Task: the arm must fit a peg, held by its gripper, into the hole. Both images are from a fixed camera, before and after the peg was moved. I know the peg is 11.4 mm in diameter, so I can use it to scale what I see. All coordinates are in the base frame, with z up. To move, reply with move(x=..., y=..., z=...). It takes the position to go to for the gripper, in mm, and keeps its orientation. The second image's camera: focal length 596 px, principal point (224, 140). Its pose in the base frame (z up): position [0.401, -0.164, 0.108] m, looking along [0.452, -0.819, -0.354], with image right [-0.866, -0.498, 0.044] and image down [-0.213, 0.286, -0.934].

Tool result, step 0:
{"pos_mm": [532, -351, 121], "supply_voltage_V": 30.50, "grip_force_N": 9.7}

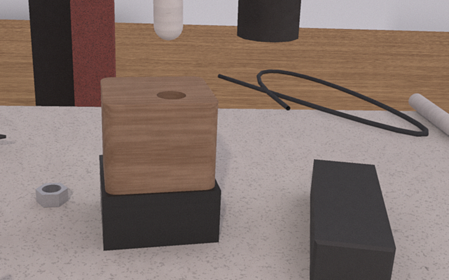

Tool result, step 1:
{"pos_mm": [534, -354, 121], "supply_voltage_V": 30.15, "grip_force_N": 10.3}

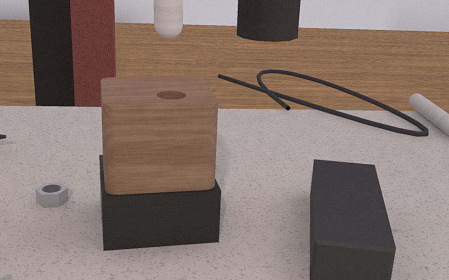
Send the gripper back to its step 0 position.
move(x=532, y=-351, z=121)
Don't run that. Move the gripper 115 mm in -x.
move(x=419, y=-354, z=121)
